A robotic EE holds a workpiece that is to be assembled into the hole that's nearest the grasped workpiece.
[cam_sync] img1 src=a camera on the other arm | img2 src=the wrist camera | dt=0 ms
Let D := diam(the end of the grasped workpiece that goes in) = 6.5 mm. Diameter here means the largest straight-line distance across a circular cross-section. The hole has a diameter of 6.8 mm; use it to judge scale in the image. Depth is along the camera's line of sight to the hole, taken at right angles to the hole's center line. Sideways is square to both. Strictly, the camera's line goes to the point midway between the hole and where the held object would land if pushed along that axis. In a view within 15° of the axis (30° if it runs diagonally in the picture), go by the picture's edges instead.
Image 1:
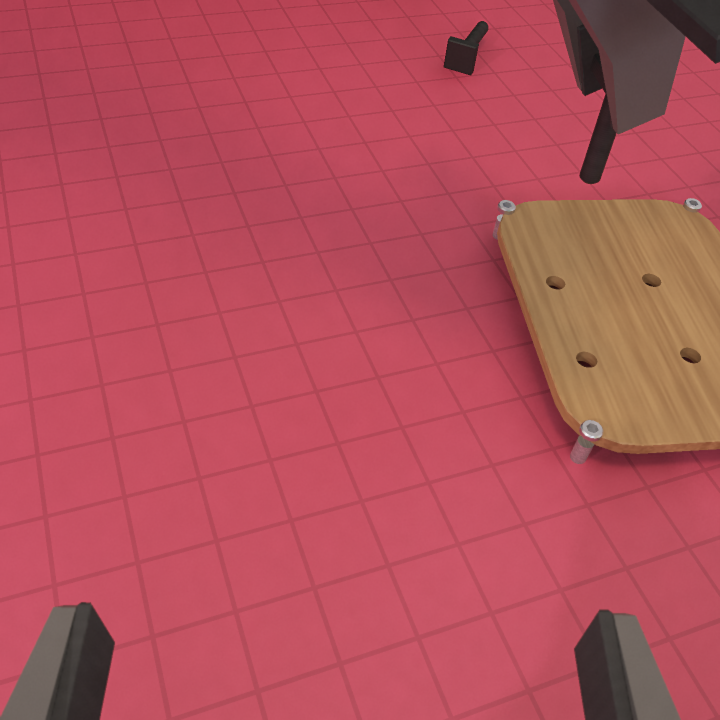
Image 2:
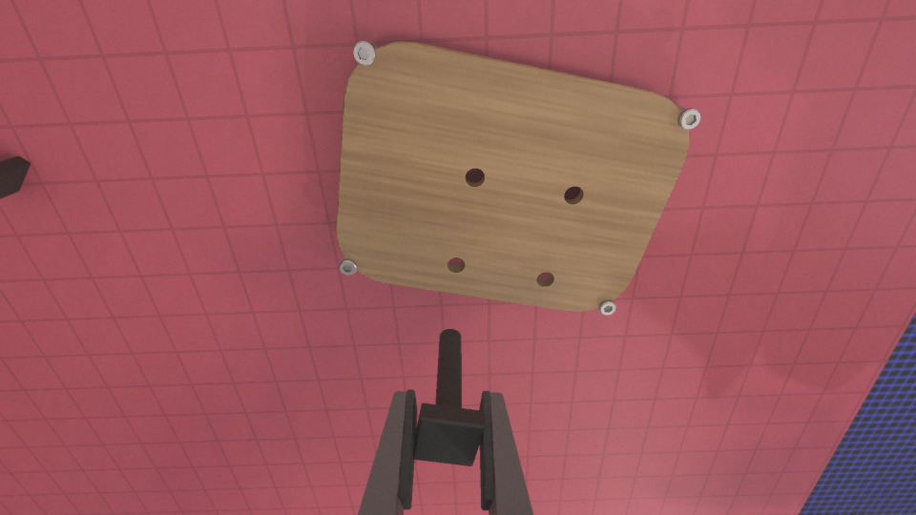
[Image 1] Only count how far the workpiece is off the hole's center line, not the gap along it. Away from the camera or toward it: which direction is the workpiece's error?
Away from the camera.
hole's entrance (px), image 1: (555, 282)
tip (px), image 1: (589, 179)
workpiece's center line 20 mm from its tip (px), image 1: (608, 122)
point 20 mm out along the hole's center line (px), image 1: (571, 237)
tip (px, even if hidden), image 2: (450, 335)
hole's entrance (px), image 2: (456, 265)
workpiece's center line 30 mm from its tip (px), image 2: (448, 417)
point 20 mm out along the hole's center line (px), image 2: (456, 294)
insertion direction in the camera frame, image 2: [0.00, -0.49, 0.87]
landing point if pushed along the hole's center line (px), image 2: (451, 264)
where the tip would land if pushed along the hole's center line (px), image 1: (553, 279)
